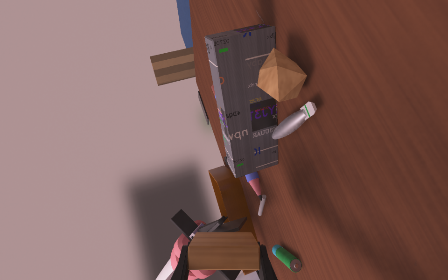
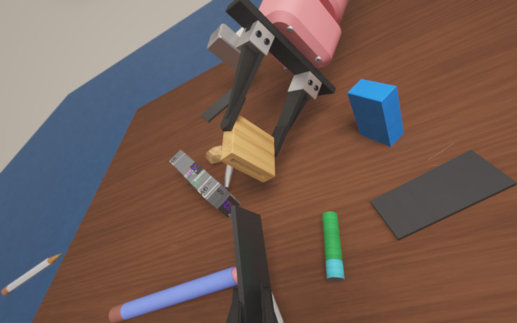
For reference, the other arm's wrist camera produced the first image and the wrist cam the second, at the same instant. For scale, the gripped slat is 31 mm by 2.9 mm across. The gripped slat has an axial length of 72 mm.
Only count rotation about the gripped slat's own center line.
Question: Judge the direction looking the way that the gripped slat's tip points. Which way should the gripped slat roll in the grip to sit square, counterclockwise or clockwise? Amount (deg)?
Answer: Clockwise, 30°

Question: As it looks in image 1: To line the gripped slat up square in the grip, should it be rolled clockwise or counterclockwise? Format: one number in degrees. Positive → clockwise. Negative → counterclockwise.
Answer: -30

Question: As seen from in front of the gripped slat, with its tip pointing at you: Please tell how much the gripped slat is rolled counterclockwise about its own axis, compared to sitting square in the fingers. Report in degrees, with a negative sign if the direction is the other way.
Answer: -30
